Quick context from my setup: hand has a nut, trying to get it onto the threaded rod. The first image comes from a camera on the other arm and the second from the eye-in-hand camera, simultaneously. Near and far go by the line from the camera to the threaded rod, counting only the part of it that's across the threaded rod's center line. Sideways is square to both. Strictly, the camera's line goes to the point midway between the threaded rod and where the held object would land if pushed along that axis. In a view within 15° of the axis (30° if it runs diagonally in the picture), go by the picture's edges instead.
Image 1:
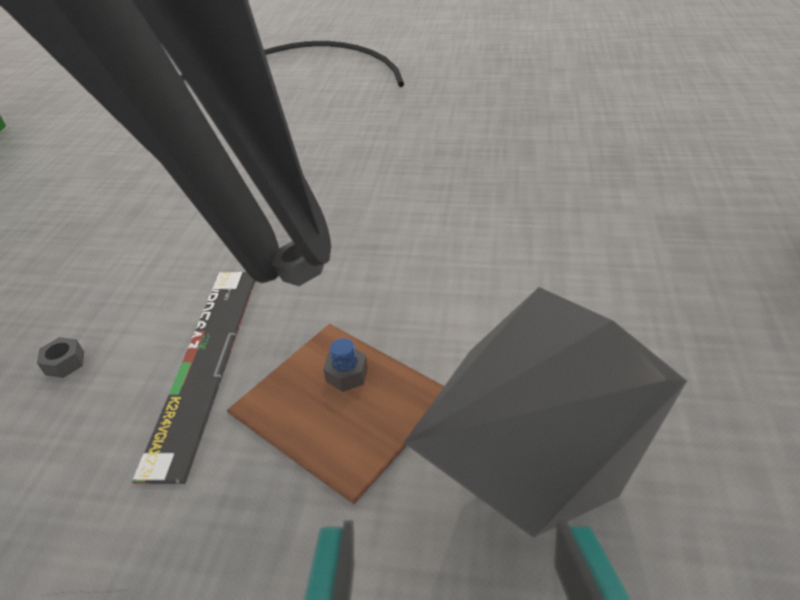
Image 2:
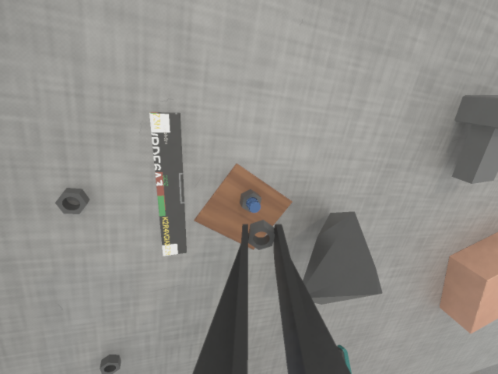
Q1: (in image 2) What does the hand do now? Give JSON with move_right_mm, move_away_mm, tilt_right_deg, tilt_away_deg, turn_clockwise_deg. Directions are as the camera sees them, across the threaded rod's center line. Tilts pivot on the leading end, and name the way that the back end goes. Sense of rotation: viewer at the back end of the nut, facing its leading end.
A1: {"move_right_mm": 4.6, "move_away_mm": 6.0, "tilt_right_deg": 15, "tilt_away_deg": 9, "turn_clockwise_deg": 0}
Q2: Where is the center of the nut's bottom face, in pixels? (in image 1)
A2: (305,269)
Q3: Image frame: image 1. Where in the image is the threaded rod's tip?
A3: (341,346)
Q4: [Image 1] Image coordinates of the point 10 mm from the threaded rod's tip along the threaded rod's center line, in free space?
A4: (337,323)
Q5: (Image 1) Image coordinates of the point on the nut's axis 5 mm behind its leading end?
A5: (297,257)
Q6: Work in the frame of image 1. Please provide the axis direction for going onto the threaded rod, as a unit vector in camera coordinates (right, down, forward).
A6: [0.07, 0.73, 0.68]
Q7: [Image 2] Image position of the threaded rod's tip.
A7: (255,207)
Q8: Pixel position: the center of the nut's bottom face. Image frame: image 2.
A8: (260,230)
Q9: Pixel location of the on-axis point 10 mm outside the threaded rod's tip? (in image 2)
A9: (260,215)
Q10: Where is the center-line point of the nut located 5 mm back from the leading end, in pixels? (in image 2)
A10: (261,236)
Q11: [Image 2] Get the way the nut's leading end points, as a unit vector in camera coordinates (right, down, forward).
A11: [0.00, -0.42, 0.91]
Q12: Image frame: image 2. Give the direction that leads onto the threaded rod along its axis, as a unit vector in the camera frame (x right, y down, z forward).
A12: [-0.30, -0.40, 0.87]
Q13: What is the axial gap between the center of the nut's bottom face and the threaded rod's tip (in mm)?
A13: 29.5
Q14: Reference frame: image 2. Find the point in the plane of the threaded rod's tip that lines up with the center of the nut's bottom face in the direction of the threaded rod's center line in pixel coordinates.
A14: (245,205)
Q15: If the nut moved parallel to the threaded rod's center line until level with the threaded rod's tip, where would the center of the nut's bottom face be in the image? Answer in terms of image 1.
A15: (320,340)
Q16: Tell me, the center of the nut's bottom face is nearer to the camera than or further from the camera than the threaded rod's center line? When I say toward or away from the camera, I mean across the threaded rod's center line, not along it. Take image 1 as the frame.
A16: further
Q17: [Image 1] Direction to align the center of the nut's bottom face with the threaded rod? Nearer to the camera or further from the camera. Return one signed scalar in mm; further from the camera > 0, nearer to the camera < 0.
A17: -4.4
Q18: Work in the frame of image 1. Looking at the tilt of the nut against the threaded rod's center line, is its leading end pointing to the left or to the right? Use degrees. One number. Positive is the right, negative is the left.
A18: 17
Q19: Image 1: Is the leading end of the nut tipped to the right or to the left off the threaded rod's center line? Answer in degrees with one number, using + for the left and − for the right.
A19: -17
